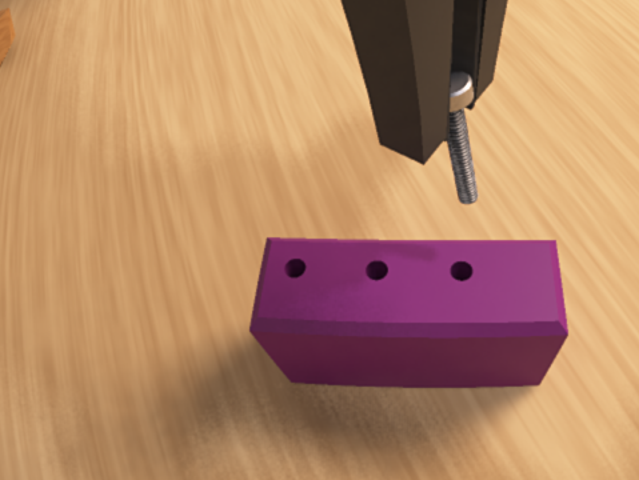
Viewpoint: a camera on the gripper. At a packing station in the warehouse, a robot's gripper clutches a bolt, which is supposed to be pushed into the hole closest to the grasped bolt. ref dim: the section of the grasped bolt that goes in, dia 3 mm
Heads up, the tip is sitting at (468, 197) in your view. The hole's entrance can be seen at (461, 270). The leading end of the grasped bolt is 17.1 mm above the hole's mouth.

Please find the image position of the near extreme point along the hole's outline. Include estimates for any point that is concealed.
(460, 281)
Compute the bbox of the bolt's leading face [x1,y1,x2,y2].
[458, 190, 478, 205]
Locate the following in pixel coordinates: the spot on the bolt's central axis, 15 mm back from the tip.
(453, 117)
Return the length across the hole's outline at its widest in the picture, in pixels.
23 px
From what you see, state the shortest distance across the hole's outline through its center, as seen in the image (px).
20 px
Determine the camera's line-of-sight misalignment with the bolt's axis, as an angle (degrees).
43 degrees
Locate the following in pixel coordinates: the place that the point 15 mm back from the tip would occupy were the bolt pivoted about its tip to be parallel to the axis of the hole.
(473, 124)
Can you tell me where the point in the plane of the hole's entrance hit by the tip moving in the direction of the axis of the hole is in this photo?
(463, 257)
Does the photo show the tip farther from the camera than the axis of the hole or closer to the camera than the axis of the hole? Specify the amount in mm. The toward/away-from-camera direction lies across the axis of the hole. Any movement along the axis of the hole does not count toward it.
farther, 3 mm
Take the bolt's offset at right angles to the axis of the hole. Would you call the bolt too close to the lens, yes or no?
No
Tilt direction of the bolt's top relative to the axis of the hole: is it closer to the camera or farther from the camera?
farther
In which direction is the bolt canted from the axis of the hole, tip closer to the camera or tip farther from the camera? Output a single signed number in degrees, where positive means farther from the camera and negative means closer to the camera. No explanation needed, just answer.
-5
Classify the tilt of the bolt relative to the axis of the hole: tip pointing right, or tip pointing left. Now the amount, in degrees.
right, 10 degrees
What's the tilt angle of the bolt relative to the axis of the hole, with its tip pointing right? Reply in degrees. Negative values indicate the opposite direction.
10
